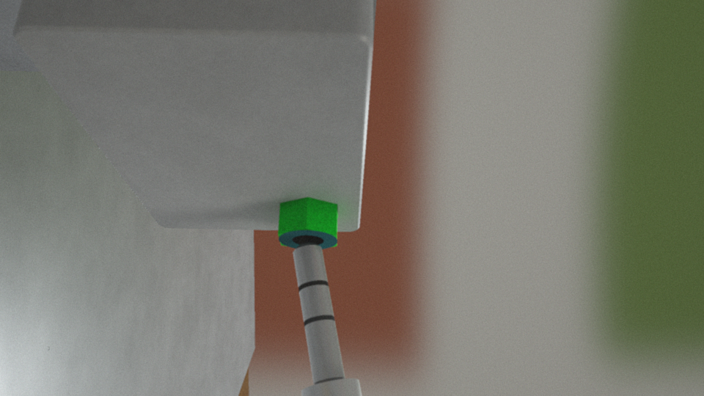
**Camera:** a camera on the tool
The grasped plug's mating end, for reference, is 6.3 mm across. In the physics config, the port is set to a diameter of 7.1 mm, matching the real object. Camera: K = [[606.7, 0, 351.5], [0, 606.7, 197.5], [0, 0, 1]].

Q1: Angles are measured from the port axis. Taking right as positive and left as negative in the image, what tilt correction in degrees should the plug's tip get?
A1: 11.4°

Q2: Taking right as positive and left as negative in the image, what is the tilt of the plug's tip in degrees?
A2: -11.4°

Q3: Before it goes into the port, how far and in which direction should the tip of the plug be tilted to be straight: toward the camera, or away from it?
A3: 3.6° toward the camera

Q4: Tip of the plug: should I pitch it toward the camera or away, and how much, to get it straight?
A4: Toward, 3.6°

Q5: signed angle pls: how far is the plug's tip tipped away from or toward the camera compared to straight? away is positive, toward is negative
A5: +3.6°
